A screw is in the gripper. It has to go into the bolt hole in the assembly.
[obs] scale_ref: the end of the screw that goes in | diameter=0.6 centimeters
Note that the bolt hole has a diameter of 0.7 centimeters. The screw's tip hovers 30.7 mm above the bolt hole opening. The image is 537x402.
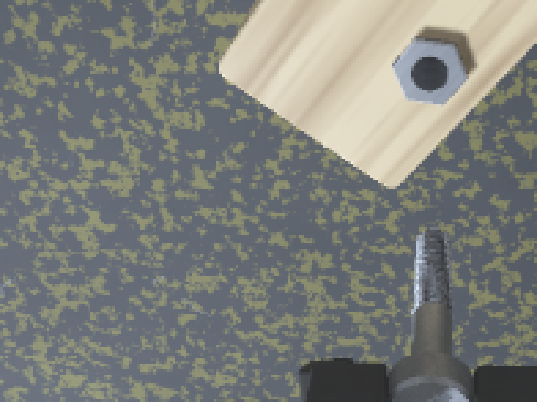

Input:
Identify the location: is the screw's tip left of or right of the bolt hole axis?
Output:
right
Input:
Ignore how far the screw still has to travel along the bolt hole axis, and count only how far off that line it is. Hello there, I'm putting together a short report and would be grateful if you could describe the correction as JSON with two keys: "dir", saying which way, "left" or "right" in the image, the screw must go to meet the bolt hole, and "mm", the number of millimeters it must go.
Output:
{"dir": "left", "mm": 1.7}
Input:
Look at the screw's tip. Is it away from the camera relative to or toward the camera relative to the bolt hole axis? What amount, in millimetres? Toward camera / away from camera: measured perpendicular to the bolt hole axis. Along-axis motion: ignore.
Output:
away, 15.9 mm
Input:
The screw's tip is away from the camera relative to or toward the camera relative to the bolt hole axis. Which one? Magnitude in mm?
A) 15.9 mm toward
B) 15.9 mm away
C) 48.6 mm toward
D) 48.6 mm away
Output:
B
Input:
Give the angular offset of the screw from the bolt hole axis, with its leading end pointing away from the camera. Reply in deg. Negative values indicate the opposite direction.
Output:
0
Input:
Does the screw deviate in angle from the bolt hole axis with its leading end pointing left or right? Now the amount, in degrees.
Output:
0°
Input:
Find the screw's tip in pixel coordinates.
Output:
(434, 242)
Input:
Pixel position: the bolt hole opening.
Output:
(429, 74)
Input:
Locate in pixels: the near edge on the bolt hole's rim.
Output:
(430, 56)
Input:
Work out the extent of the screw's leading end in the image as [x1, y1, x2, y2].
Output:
[417, 228, 452, 255]
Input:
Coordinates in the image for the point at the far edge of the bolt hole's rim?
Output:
(429, 91)
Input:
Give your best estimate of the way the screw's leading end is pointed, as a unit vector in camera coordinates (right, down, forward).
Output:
[0.05, -0.57, 0.82]
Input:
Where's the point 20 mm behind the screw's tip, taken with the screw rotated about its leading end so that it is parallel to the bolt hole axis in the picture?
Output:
(432, 326)
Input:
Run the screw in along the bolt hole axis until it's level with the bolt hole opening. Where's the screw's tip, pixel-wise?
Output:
(436, 147)
